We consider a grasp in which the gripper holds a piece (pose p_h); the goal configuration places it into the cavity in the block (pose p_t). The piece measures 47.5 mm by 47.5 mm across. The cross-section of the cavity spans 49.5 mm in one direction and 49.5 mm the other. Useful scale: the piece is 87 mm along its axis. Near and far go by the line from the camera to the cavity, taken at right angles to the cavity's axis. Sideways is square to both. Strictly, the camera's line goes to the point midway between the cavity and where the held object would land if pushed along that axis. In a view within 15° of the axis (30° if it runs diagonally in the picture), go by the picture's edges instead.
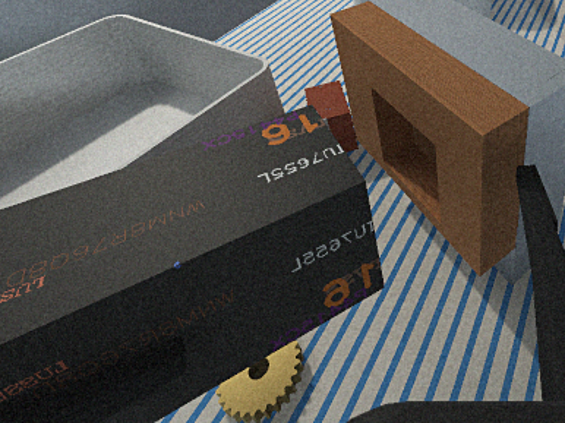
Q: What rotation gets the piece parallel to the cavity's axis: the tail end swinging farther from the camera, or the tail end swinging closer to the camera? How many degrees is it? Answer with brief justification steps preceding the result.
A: If it were straight, the piece would be seen about 79° from end-on
It's seen about 80° from end-on
Its tail end leans 80 - 79 = 1° farther from the camera, so its tip points closer to the camera
So: closer, 1°
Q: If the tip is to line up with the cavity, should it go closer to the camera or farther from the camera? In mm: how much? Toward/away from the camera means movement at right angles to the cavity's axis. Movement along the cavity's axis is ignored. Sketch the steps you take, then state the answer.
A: Tip at [347, 192], cavity at [405, 154]
Gap along the axis ≈ 36.5 mm
Pushed straight in, it lands at [432, 143]
Its miss has a component of 28.4 px closer to the camera
Scale that way ≈ 0.86 px/mm
Offset = 28.4 / 0.86 = 33.0 mm
So: farther, 33.0 mm
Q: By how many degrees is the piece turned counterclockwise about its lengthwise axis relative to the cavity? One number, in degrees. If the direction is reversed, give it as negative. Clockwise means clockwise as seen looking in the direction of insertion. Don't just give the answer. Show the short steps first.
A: Across its tip, its midline runs from [335, 137] to [357, 239]
Matched to the cavity, that would run from [338, 141] to [354, 234]
So it's rolled about 5° counterclockwise
So: 5
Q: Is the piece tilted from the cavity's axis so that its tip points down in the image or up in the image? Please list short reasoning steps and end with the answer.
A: Tip at [347, 192]
50 mm back along its center line: [184, 265]
If it were straight, that would be at [190, 282]
The difference has a component of 17.8 px up in the image
At about 3.48 px/mm, that's 17.8 / 3.48 = 5.1 mm
Its tail end leans asin(5.1 / 50) = 6° that way, so its tip points down in the image
So: down
